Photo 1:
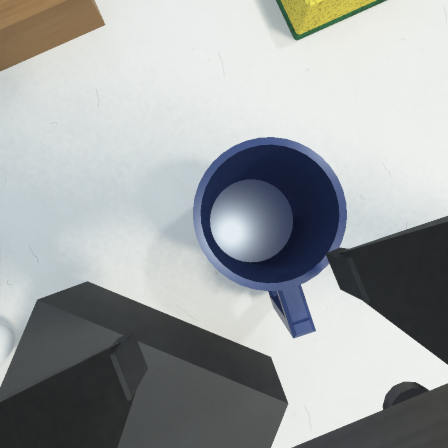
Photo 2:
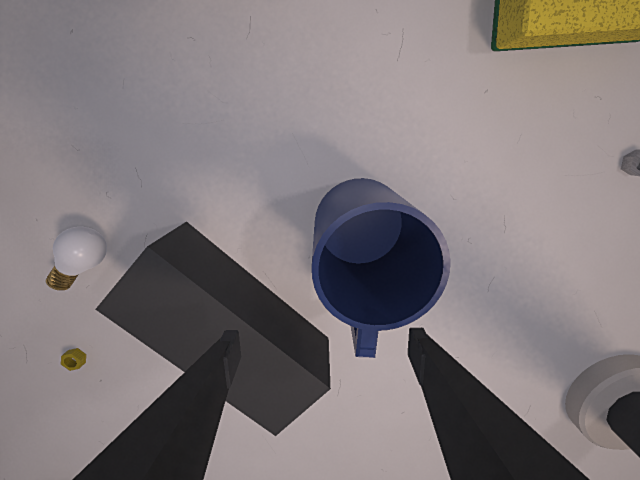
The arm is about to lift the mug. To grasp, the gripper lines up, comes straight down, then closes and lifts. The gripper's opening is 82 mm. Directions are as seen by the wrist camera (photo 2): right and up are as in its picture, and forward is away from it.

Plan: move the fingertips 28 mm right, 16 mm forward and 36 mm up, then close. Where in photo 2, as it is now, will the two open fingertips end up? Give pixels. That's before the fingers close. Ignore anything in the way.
[300, 268] and [452, 265]

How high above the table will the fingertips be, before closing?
83 mm

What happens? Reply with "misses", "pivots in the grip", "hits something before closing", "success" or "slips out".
success
